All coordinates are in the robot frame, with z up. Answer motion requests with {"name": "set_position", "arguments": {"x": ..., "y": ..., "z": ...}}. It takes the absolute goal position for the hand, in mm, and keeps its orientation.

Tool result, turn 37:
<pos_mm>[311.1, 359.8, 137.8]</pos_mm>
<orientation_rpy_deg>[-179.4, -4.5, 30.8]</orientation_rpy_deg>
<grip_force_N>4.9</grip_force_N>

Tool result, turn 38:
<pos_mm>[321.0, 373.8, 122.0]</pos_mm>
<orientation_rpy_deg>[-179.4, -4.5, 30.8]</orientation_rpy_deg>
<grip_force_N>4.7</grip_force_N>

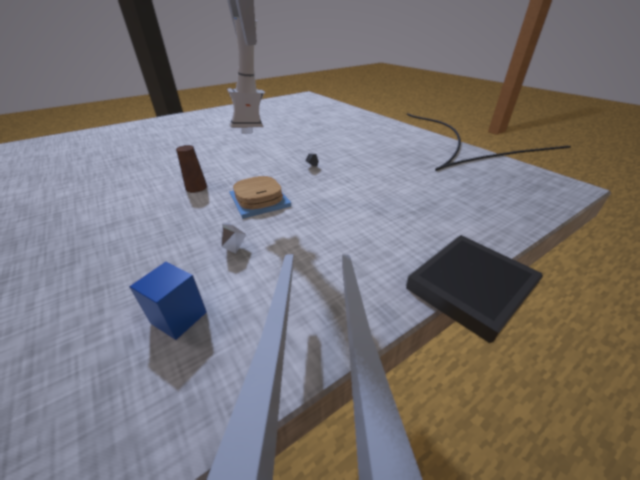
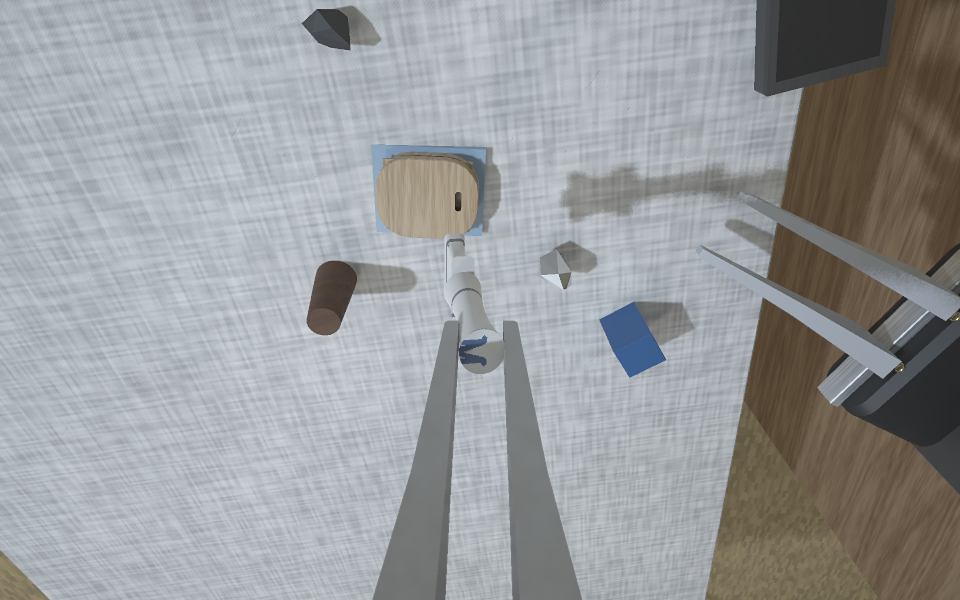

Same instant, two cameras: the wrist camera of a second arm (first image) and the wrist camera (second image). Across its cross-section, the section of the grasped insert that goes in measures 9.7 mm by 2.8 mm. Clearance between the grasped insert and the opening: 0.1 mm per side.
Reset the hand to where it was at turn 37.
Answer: {"name": "set_position", "arguments": {"x": 311.1, "y": 359.8, "z": 137.8}}

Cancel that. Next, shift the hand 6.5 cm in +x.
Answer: {"name": "set_position", "arguments": {"x": 386.0, "y": 373.8, "z": 122.0}}
